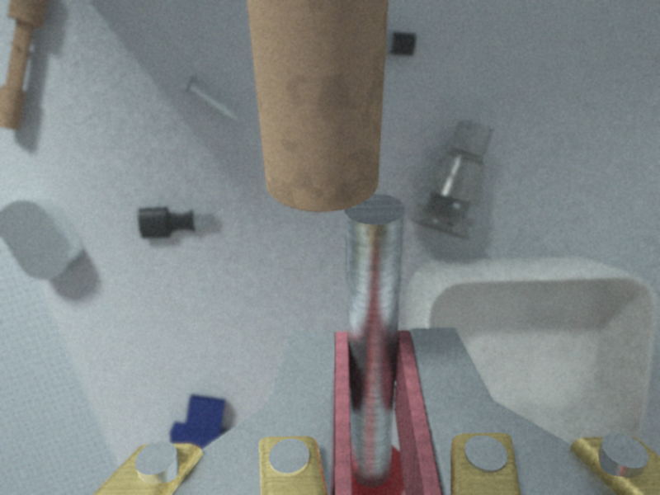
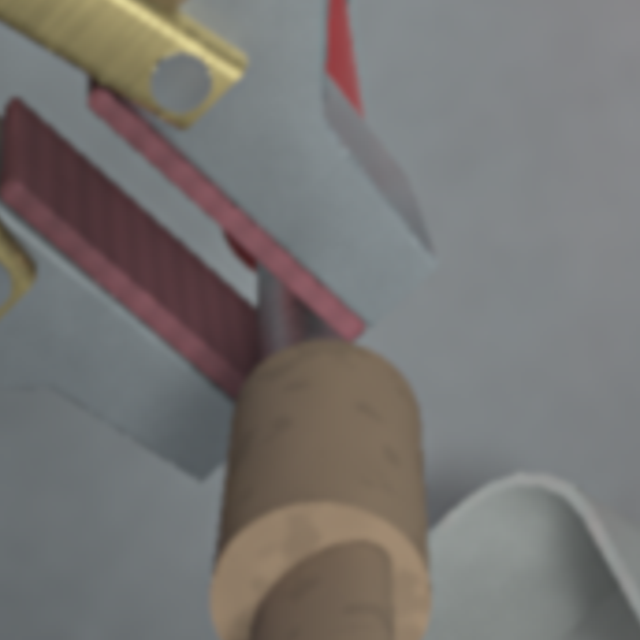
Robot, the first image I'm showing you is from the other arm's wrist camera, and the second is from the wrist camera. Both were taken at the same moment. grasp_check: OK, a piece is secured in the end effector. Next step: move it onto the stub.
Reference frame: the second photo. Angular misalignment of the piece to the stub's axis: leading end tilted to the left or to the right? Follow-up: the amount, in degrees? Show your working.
Leading end at [326, 426]
20 mm back along its center line: [321, 565]
If it were straight, that would be at [336, 565]
The difference has a component of 14.8 px to the left
At about 17.01 px/mm, that's 14.8 / 17.01 = 0.9 mm
Its back end leans asin(0.9 / 20) = 3° that way, so its leading end points to the right
So: 3° right
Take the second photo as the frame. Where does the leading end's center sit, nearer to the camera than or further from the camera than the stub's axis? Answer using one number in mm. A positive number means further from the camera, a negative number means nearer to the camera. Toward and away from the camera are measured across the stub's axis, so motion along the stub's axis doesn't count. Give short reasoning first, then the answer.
The second photo: leading end at [326, 426], stub at [314, 496]
The first photo: leading end at [322, 182], stub at [374, 208]
Let g be the gap along the axis, d the offset away from the second photo's camera, and s the offset to the right in the second photo
s ≈ 1.1 mm
In the second photo it looks -4.5 mm out along the axis: 0.44 g + 0.9 d - 0.01 s = -4.5
In the first photo it looks 2.8 mm out along the axis: 0.86 g + 0.42 d + 0.31 s = 2.8
Solving: g = 7.0 mm, d = -8.4 mm
So: -8.4
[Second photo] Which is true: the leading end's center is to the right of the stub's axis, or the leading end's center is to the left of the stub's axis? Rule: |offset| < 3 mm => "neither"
neither
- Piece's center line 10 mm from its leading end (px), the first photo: [320, 96]
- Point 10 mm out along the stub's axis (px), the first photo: [375, 136]
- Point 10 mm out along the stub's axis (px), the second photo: [318, 560]
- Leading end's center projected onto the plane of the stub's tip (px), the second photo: [322, 385]
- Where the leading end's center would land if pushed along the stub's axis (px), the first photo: [325, 234]
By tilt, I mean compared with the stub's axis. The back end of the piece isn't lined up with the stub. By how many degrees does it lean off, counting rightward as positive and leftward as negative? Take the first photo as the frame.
+2°
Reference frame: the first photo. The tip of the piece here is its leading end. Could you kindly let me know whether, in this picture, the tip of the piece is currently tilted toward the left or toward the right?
The tip is tilted toward the left.
